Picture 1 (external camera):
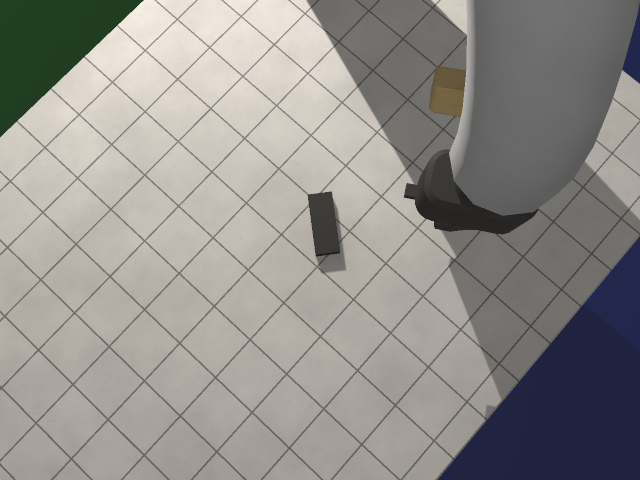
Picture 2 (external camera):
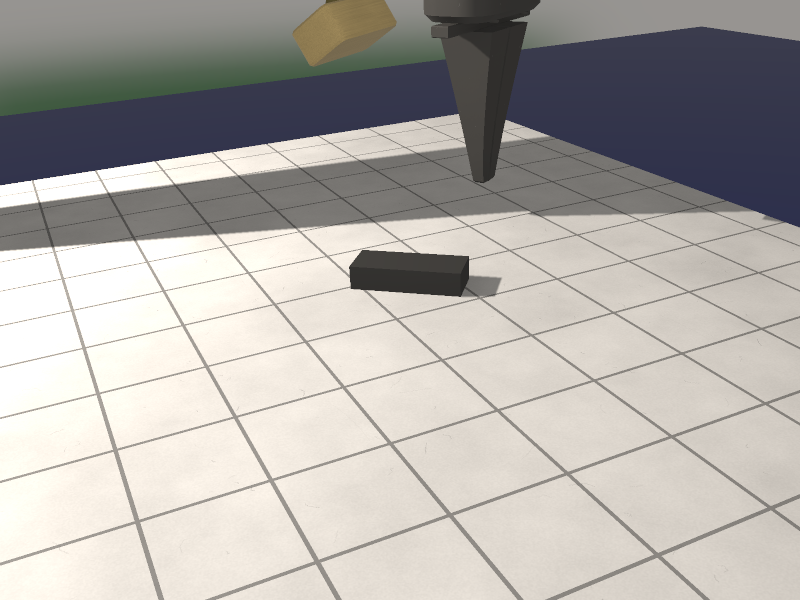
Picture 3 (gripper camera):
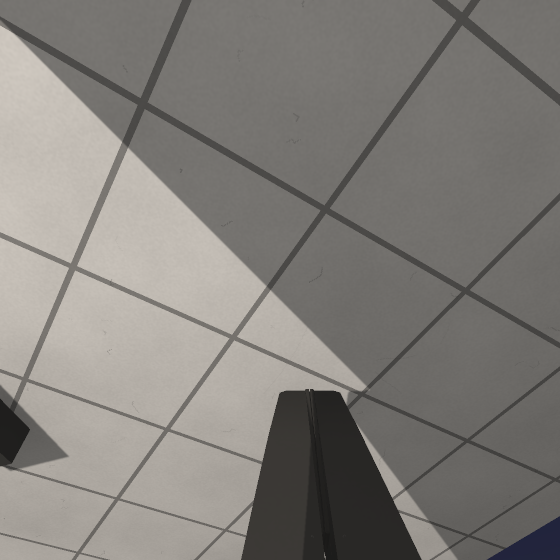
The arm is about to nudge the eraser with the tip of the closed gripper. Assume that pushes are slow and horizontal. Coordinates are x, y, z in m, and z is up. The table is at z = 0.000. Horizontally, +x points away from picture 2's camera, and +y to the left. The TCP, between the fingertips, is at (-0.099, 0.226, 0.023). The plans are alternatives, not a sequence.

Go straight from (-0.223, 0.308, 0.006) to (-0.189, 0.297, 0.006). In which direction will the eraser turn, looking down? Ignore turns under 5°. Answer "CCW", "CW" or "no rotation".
CW

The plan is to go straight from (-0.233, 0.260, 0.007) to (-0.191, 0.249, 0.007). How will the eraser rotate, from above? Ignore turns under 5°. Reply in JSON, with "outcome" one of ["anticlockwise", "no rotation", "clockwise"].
{"outcome": "anticlockwise"}

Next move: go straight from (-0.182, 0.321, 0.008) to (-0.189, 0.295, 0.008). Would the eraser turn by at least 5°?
No

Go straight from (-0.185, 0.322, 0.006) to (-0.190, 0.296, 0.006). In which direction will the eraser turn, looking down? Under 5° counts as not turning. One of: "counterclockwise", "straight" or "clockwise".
straight
